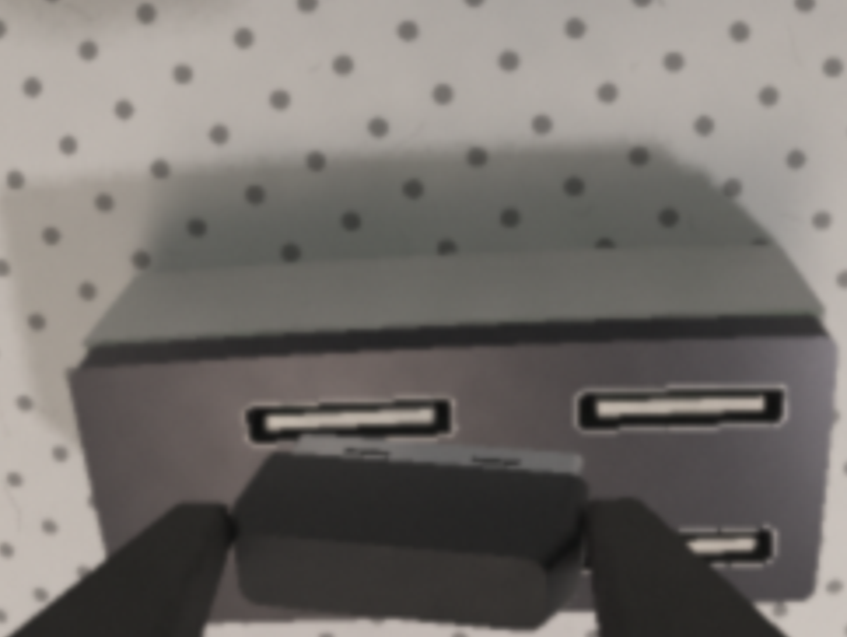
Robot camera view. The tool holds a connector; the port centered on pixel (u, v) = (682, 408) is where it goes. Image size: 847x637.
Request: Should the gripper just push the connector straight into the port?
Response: No. Tilt the connector's rear end 10 degrees right, pivoting on its leading end. Shift the connector 35 mm right and 23 mm away from the camera. Then guide it straight in.
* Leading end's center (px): (438, 468)
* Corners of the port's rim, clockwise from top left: (577, 392), (785, 385), (783, 423), (577, 431)
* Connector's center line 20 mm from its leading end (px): (397, 557)
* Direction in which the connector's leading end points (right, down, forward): [0.17, -0.49, 0.85]
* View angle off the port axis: 26 degrees
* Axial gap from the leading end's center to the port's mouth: 54 mm
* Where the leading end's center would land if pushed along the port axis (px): (451, 310)
